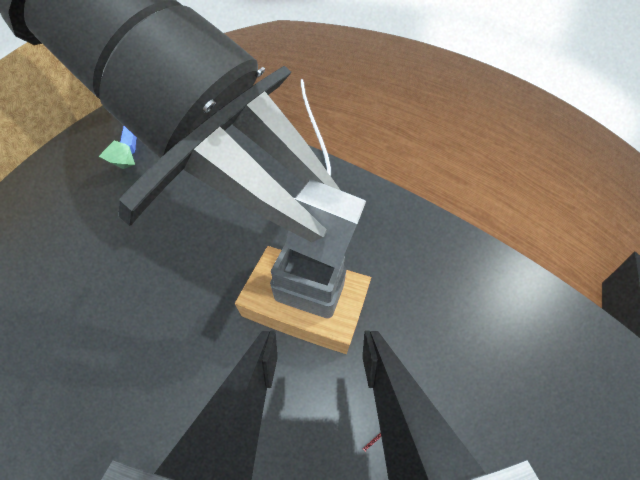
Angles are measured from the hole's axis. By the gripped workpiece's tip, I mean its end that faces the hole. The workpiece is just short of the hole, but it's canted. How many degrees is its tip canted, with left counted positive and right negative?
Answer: +12.1°
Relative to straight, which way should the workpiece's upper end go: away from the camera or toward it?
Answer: Its upper end should go toward the camera.
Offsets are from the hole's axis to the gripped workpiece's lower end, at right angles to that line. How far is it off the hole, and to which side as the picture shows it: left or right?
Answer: 4.9 mm to the right
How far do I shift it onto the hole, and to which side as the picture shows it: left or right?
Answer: 4.9 mm to the left
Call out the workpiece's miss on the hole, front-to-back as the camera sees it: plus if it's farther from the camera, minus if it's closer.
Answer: -1.9 mm
